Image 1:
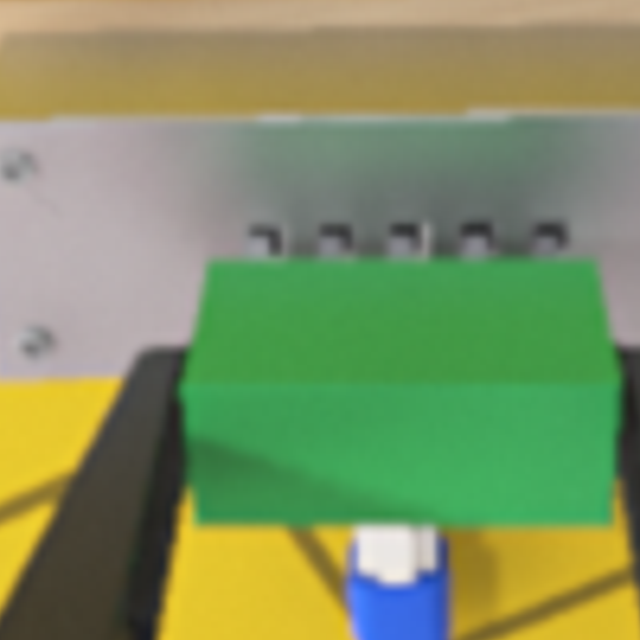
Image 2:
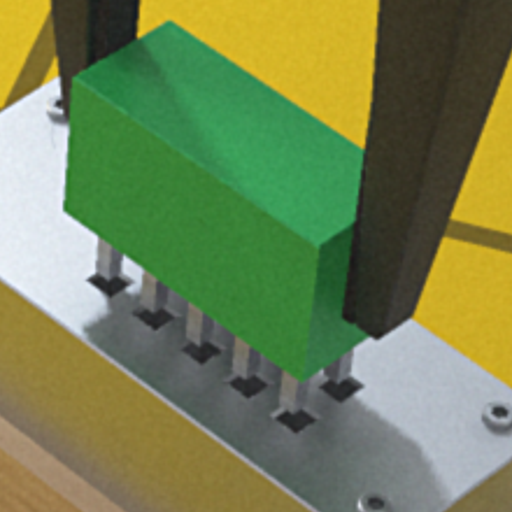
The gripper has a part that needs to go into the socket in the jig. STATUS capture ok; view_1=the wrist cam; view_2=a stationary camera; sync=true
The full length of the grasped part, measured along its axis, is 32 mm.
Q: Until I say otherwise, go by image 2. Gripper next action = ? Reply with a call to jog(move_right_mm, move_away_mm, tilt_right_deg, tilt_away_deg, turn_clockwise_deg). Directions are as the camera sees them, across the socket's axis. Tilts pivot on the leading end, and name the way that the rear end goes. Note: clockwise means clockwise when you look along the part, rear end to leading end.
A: jog(0.5, -0.4, 0, -1, -1)
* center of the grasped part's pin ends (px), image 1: (402, 278)
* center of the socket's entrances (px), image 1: (407, 271)
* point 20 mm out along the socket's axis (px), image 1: (410, 376)
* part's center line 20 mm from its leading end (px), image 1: (402, 383)
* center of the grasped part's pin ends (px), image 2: (221, 322)
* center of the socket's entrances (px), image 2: (223, 332)
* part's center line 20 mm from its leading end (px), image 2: (234, 204)
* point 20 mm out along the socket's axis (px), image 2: (237, 217)
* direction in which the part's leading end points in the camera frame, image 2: [-0.01, 0.73, 0.68]
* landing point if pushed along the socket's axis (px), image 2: (220, 330)
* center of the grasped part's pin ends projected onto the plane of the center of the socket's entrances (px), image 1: (402, 271)
